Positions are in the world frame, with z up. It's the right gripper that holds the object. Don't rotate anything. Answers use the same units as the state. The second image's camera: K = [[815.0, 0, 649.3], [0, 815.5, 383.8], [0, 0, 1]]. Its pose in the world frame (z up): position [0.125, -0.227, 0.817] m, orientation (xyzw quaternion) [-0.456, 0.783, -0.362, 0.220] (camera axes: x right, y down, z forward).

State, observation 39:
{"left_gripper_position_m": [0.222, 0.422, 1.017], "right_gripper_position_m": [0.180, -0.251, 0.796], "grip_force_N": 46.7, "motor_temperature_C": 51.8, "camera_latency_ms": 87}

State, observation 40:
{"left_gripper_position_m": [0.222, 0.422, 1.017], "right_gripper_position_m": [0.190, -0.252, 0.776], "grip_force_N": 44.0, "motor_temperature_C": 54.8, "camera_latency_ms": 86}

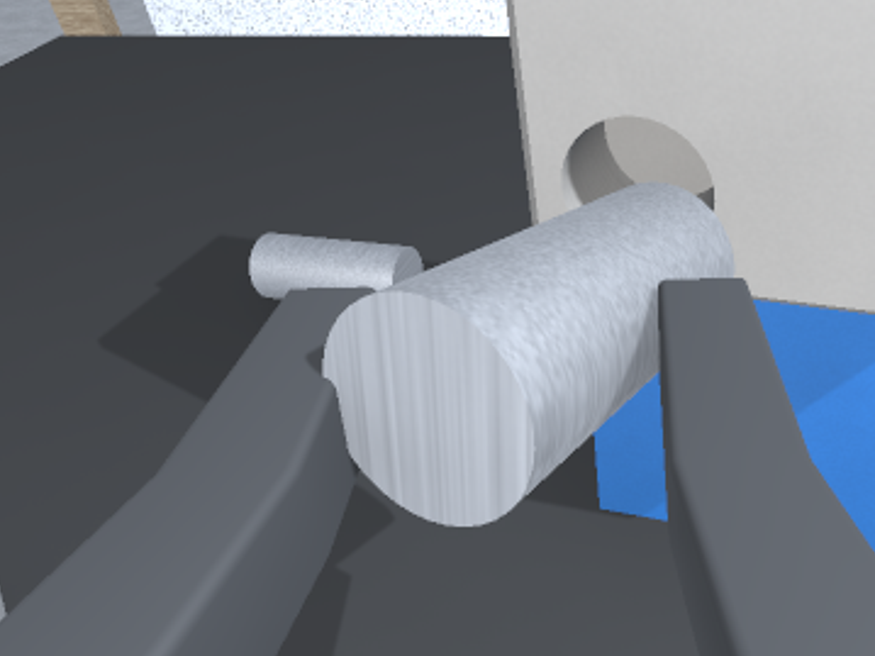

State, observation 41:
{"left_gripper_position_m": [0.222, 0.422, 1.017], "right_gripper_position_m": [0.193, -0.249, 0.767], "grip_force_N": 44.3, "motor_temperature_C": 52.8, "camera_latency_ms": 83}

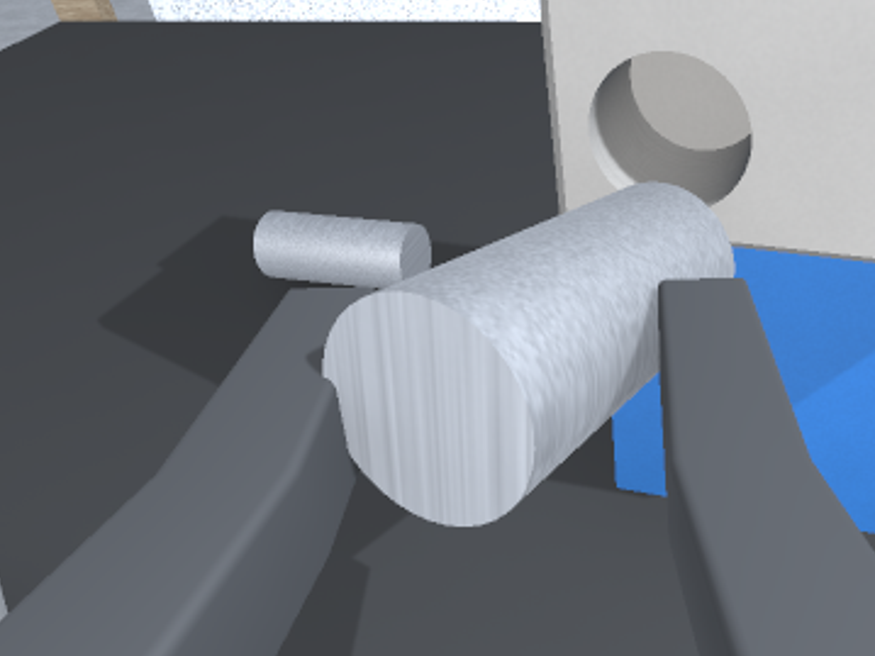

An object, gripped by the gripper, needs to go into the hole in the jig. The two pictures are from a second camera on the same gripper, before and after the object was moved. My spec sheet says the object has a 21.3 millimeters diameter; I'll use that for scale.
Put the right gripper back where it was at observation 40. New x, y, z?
[0.190, -0.252, 0.776]

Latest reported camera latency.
83 ms
